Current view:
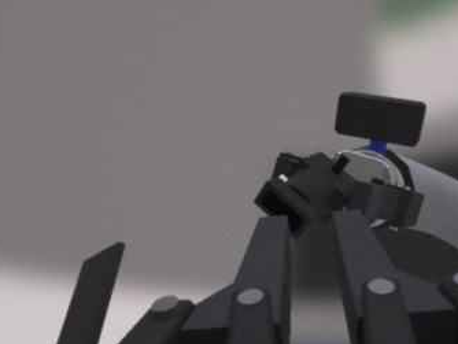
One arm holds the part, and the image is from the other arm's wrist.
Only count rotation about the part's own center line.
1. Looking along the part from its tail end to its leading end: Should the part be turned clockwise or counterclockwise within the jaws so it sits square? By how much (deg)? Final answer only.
23 deg clockwise
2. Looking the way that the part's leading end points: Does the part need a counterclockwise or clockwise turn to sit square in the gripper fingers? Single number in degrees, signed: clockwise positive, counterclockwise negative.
23
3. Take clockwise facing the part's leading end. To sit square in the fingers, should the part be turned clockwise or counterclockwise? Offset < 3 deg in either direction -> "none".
counterclockwise
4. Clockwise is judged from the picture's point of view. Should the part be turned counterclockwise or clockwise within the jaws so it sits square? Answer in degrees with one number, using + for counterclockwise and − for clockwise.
23
